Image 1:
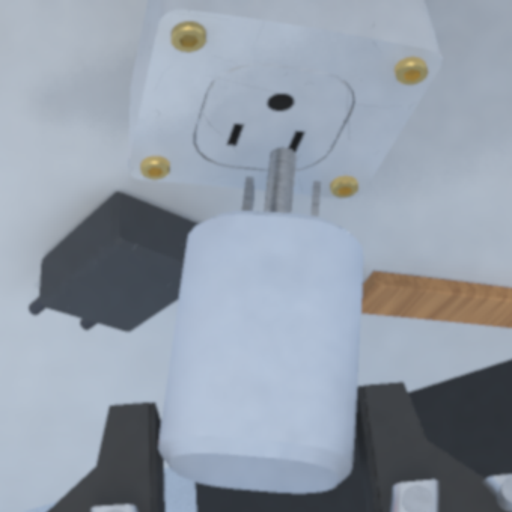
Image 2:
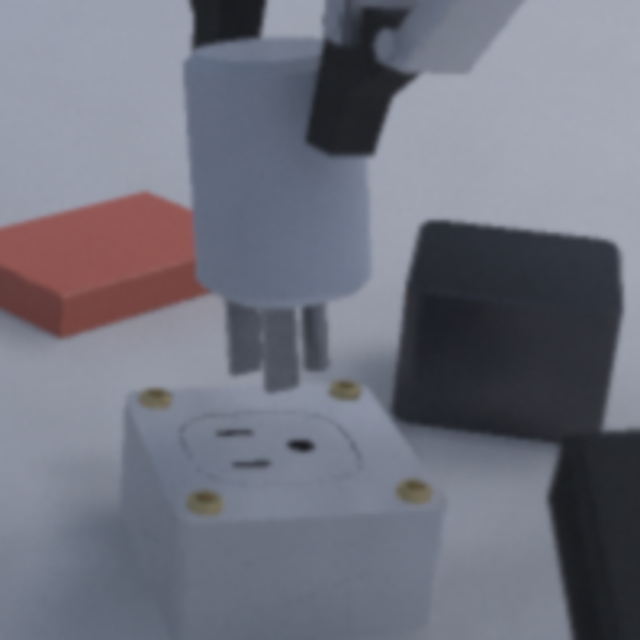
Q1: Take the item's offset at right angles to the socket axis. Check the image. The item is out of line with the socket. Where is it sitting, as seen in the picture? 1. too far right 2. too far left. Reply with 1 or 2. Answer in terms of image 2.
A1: 1
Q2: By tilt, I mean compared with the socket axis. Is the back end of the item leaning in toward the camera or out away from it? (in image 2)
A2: away
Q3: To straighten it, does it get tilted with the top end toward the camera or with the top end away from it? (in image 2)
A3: Top toward
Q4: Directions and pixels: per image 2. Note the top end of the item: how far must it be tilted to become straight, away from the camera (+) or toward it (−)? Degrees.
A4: -6.2°
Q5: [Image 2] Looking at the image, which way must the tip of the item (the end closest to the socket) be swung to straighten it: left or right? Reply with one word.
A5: left
